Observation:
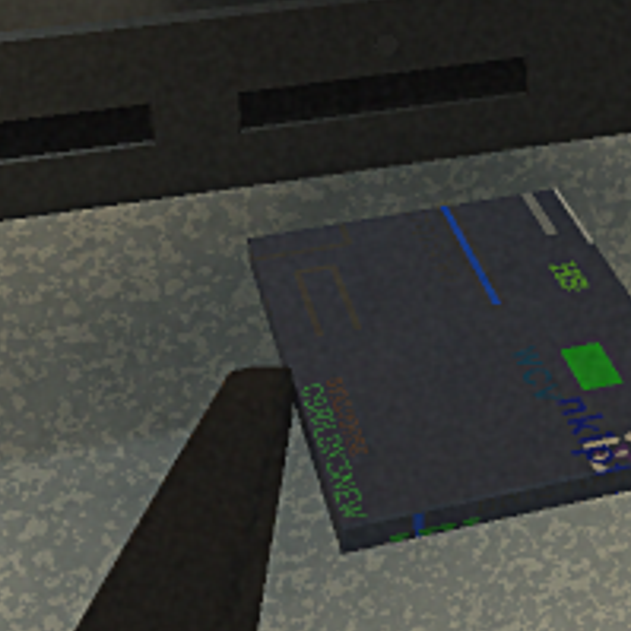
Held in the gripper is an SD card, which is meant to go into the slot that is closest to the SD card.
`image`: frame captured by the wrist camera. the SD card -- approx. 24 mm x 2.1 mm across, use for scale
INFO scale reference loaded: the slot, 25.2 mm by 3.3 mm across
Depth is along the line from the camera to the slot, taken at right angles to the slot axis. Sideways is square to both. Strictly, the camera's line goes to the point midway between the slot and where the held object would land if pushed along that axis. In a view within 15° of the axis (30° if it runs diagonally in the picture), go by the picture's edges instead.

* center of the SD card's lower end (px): (405, 223)
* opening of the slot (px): (387, 93)
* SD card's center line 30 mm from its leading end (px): (532, 476)
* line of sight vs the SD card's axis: 34 degrees
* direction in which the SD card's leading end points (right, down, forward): [-0.30, -0.35, 0.89]
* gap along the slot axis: 19.4 mm
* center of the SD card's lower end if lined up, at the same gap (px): (441, 192)
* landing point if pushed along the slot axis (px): (356, 120)
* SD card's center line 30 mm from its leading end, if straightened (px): (519, 457)

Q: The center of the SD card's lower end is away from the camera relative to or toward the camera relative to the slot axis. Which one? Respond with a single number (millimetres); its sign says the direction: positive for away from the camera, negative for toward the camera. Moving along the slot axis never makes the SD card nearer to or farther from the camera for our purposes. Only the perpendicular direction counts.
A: 0.9

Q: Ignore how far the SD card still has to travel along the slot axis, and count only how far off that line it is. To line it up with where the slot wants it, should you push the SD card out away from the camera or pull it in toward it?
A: Pull in

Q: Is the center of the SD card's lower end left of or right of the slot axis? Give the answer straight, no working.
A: left

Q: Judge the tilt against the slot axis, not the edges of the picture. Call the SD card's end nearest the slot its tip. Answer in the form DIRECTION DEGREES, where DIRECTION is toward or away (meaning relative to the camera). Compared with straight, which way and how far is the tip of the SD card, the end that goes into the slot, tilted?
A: toward 3

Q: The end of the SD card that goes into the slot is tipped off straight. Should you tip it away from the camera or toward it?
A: away
